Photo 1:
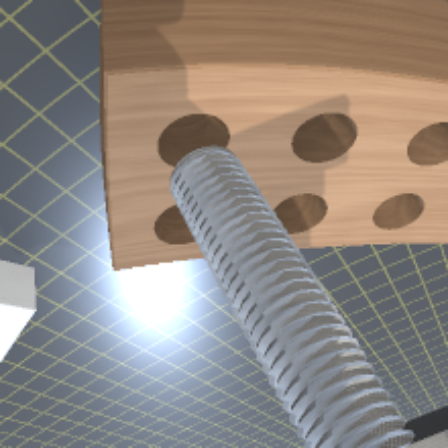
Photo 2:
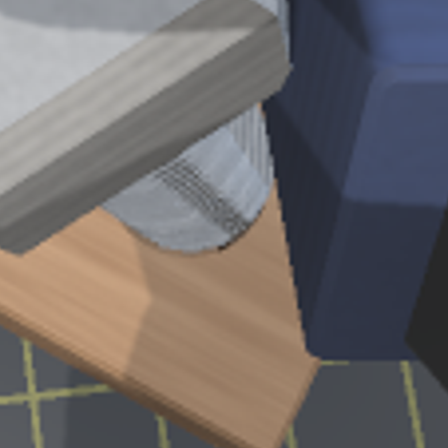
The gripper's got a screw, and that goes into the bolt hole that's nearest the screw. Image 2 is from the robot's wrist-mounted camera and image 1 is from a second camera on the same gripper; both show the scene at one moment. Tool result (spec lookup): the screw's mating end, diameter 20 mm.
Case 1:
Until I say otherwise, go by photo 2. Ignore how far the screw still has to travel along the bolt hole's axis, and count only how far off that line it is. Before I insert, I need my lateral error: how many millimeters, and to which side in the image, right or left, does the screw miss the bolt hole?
0.9 mm, left
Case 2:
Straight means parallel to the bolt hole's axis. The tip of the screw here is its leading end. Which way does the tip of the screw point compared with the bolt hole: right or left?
Right
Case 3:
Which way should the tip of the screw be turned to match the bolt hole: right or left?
Left
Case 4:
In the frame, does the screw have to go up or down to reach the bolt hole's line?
It has to go up in the frame.
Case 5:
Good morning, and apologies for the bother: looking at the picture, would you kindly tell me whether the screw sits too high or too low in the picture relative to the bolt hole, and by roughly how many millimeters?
Too low, by 1.5 mm
